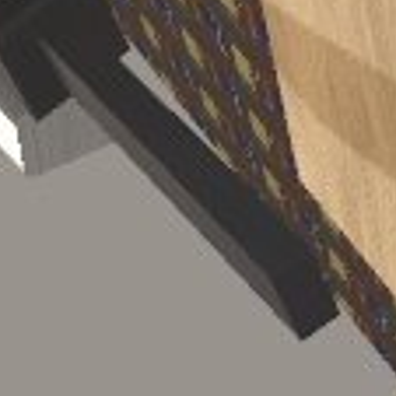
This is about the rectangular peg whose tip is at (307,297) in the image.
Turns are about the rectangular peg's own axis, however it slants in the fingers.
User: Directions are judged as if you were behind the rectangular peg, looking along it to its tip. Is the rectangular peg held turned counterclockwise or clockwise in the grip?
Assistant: Clockwise
